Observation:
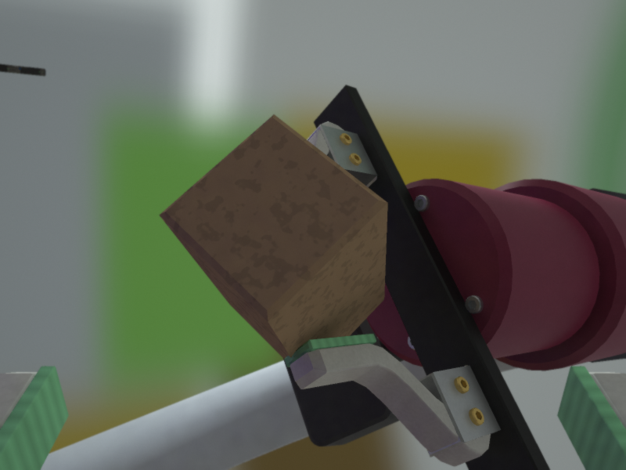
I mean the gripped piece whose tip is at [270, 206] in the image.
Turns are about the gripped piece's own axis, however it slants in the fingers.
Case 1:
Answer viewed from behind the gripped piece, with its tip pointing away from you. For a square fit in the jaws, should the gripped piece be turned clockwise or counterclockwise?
Counterclockwise

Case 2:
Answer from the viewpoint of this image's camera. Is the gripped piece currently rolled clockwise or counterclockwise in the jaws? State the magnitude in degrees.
Counterclockwise, 25.7°

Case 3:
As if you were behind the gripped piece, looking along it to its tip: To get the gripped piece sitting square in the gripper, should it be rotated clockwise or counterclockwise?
Counterclockwise

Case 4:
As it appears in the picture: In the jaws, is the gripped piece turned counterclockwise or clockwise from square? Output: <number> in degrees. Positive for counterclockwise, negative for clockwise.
25.7
